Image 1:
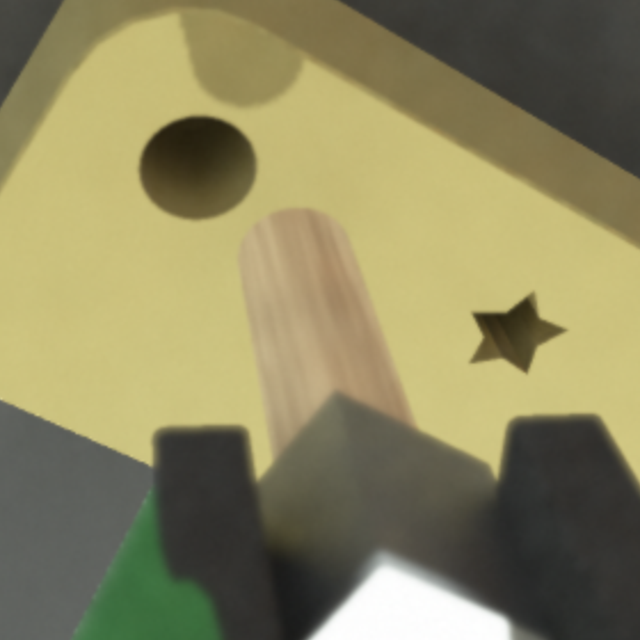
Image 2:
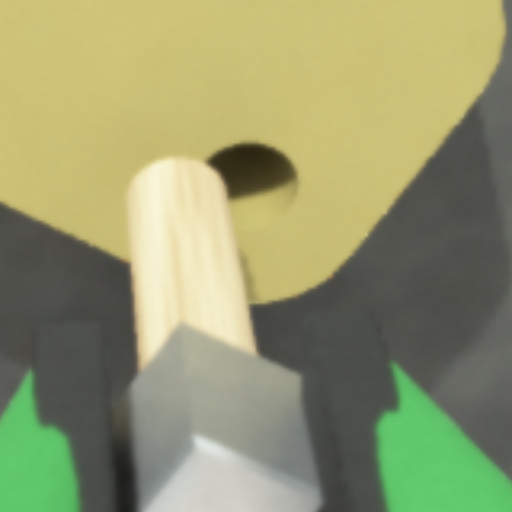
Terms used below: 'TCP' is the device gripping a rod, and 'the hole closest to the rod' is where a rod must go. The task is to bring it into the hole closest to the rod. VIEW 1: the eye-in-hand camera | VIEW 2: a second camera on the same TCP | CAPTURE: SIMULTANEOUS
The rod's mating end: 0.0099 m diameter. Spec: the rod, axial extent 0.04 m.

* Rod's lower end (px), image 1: [294, 256]
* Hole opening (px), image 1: [198, 169]
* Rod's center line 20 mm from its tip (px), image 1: [336, 412]
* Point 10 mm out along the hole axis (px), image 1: [205, 225]
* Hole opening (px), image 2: [246, 187]
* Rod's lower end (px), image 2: [176, 200]
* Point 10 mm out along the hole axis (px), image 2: [258, 246]
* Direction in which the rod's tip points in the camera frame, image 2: [-0.04, -0.41, 0.91]
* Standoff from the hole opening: 0.82 cm
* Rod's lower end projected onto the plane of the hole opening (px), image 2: [170, 153]
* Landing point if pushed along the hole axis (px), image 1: [281, 208]
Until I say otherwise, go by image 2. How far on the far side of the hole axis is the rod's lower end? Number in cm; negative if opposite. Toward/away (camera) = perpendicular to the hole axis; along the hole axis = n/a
-0.57
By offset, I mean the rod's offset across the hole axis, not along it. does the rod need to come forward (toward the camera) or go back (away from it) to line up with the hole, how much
back, 5.7 mm
